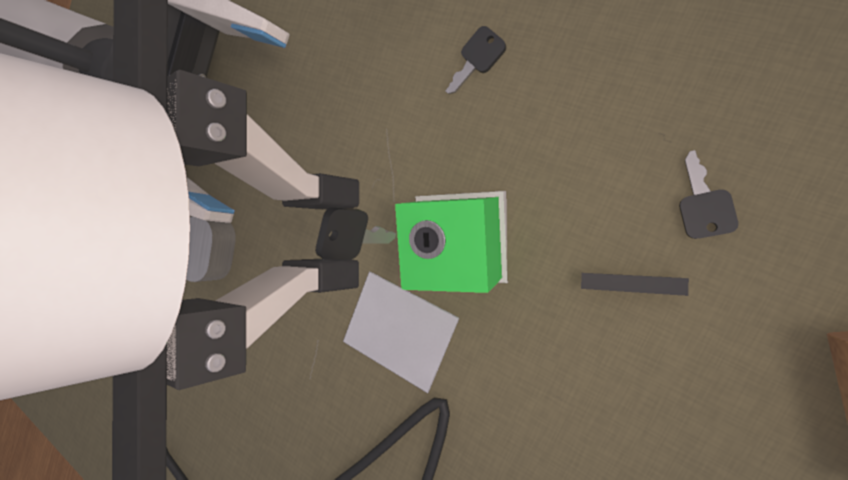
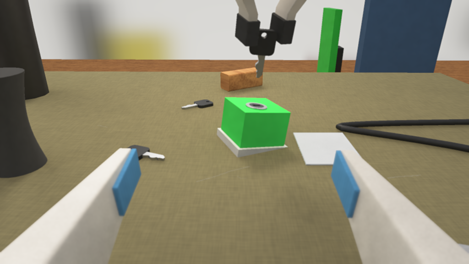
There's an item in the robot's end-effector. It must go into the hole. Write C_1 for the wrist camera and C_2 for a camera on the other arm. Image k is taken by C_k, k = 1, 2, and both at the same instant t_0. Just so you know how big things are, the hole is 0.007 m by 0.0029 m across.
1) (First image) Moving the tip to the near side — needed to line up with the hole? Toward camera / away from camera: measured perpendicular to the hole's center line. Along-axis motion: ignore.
Yes

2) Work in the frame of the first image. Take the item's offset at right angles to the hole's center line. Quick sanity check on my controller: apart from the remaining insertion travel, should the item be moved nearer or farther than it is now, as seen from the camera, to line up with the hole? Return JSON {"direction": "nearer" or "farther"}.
{"direction": "nearer"}

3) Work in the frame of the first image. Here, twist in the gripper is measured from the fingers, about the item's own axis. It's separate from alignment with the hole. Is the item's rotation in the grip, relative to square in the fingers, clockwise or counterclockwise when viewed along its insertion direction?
Clockwise

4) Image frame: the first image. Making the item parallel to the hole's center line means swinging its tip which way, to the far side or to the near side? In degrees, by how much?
11° to the far side

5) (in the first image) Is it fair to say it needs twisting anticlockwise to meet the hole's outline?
Yes

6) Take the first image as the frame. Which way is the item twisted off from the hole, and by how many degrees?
Clockwise, 20°

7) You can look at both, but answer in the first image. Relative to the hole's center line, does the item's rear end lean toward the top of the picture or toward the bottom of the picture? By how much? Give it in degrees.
11° up

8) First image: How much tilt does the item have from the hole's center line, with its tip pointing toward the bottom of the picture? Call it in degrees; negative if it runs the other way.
11
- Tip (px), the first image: (393, 234)
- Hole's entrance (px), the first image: (426, 240)
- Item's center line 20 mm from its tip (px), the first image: (358, 234)
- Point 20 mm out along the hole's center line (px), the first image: (408, 246)
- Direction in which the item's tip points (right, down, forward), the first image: [0.59, 0.00, 0.81]
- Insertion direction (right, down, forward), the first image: [0.38, -0.14, 0.91]
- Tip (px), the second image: (257, 77)
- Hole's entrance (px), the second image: (256, 105)
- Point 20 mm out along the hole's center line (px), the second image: (260, 81)
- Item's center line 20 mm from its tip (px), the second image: (261, 52)
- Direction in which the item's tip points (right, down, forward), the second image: [-0.09, 0.81, 0.58]
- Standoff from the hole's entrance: 24.2 mm
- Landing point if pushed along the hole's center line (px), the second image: (252, 106)
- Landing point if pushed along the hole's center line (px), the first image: (417, 228)
